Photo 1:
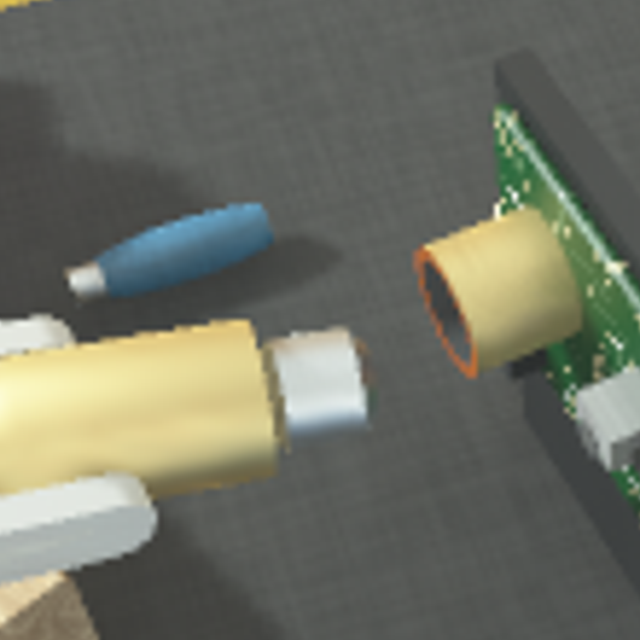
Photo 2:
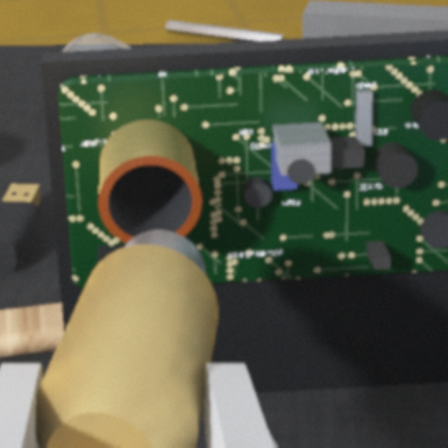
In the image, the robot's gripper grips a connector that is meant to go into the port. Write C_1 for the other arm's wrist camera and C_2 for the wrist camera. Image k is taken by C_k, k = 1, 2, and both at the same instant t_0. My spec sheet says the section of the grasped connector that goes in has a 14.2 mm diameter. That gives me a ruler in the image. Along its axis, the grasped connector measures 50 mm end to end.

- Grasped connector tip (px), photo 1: (369, 379)
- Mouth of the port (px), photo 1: (446, 312)
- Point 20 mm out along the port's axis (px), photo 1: (302, 371)
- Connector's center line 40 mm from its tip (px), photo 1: (48, 434)
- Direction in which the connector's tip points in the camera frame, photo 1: [0.94, -0.19, 0.28]
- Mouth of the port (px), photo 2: (150, 202)
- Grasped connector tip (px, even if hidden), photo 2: (163, 265)
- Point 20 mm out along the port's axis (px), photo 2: (155, 267)
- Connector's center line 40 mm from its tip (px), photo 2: (118, 411)
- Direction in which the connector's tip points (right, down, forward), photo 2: [0.18, -0.18, 0.97]
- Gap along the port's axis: 12.0 mm
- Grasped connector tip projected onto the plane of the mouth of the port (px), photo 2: (160, 226)
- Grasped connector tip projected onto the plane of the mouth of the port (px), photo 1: (454, 344)
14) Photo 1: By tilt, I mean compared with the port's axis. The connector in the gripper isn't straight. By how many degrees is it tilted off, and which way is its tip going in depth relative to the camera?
2°, tip toward the camera
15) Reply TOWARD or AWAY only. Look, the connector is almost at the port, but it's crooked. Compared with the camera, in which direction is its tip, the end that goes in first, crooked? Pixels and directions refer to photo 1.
TOWARD
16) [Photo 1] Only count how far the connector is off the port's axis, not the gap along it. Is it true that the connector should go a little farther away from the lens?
No
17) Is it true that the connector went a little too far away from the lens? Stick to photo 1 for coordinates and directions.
Yes
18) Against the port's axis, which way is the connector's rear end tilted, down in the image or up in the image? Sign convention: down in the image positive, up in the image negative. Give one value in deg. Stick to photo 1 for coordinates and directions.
-13
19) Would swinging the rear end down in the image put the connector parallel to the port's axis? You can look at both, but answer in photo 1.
Yes
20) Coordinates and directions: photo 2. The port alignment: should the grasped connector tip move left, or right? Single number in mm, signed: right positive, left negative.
-1.4
